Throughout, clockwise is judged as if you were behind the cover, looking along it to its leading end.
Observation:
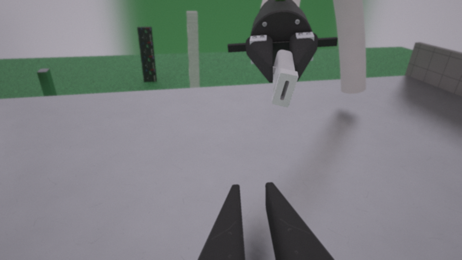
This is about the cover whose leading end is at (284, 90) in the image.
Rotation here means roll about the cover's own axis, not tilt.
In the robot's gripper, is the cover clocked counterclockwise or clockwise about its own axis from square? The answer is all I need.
counterclockwise
